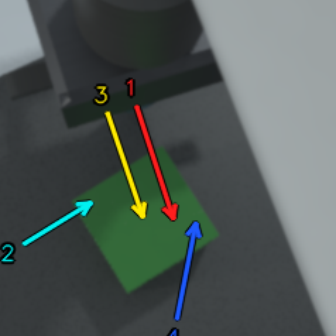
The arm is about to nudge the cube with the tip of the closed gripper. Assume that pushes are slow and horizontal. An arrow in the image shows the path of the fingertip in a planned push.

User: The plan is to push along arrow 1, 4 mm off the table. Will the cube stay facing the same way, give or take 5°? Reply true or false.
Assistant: false
